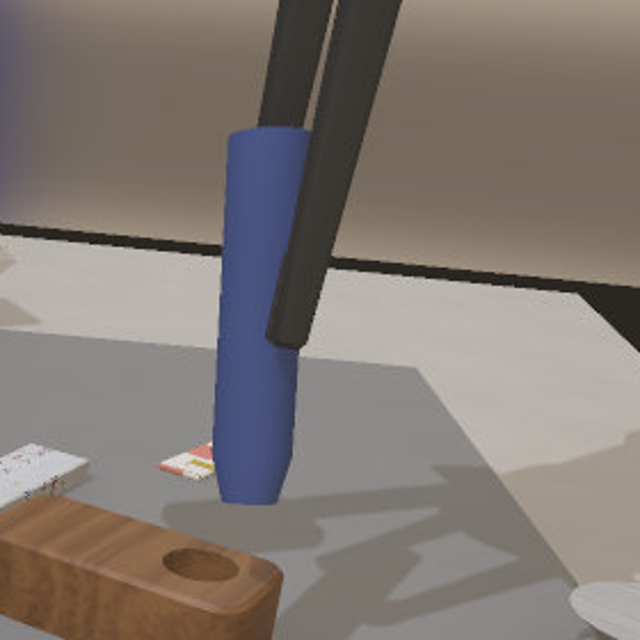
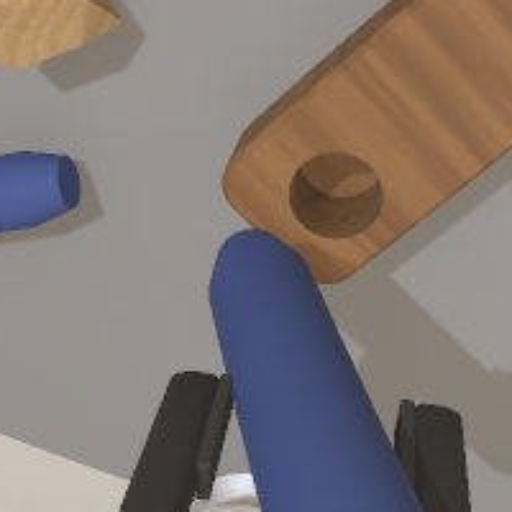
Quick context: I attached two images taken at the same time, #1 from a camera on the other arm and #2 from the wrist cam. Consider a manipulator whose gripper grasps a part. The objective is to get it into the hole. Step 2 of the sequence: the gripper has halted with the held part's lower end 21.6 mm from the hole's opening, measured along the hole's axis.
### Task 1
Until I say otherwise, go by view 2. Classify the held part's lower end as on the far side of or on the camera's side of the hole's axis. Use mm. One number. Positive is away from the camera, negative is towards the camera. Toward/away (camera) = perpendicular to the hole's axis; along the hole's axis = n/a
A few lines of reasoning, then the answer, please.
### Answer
View 2: tip at (250, 259), hole at (335, 196)
View 1: tip at (249, 502), hole at (200, 564)
Let g be the gap along the axis, d the offset away from view 2's camera, and s the offset to the right in view 2
s ≈ -12.3 mm
In view 2 it looks 12.7 mm out along the axis: 0.4 g + 0.91 d + 0.09 s = 12.7
In view 1 it looks 15.2 mm out along the axis: 0.91 g + 0.09 d + 0.4 s = 15.2
Solving: g = 21.5 mm, d = 5.7 mm
Final answer: 5.7

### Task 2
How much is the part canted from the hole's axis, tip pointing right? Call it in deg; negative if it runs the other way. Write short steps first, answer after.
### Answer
Tip at (250, 259)
50 mm back along its center line: (317, 452)
If it were straight, that would be at (193, 450)
The difference has a component of 122.5 px right
At about 8.25 px/mm, that's 122.5 / 8.25 = 14.8 mm
Its back end leans asin(14.8 / 50) = 17° that way, so its tip points left
Final answer: -17

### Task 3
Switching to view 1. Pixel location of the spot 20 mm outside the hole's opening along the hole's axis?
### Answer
(213, 486)

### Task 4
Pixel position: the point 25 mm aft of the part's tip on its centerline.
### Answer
(255, 387)

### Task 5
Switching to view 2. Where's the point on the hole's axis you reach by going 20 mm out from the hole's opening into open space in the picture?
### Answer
(329, 243)

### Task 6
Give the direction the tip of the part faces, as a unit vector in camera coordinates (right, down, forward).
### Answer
[-0.28, -0.41, 0.87]

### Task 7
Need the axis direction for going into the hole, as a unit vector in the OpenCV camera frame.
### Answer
[0.02, -0.40, 0.92]

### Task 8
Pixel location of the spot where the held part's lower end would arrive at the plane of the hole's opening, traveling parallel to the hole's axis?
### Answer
(267, 207)

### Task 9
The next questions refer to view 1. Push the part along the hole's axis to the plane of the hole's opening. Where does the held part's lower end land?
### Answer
(233, 589)
